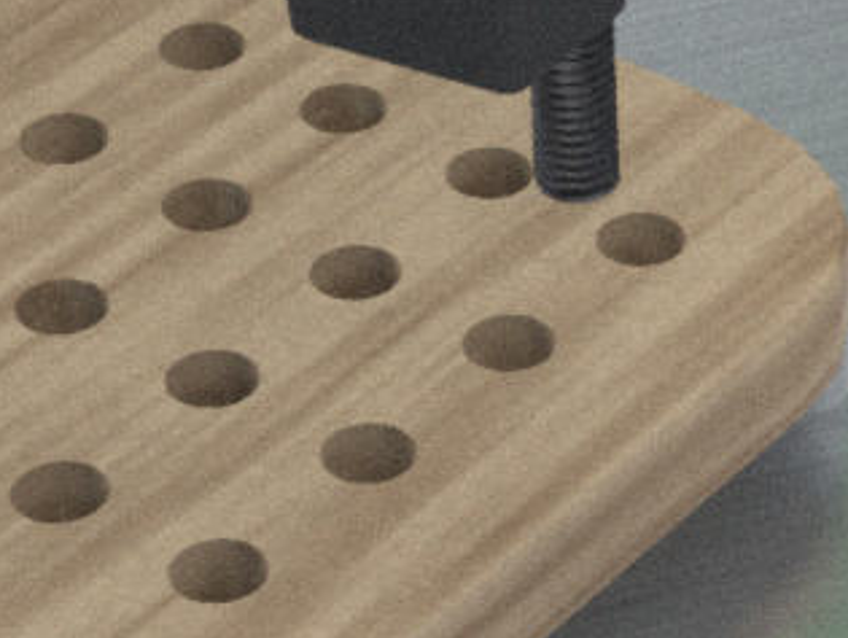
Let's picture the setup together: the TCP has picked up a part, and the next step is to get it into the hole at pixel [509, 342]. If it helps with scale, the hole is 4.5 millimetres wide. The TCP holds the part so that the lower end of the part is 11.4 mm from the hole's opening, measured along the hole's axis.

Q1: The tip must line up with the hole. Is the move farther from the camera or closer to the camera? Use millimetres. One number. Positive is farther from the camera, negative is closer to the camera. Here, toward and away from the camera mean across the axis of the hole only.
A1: 3
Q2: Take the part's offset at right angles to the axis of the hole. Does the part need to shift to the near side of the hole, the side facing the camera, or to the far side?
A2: far
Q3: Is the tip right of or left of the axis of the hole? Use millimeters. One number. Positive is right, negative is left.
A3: 4
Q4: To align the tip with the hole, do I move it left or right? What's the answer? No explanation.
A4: Left
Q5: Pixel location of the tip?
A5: (577, 180)
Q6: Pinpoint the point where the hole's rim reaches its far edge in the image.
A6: (507, 314)
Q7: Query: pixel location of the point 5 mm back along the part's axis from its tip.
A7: (573, 88)
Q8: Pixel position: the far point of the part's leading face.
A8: (575, 155)
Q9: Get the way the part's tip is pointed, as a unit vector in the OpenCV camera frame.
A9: [-0.04, 0.71, 0.71]
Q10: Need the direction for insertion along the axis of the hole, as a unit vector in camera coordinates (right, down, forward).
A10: [-0.04, 0.71, 0.71]
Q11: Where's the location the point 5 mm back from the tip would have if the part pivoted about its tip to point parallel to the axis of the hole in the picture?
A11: (573, 88)
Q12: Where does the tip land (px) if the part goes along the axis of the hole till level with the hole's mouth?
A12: (586, 379)
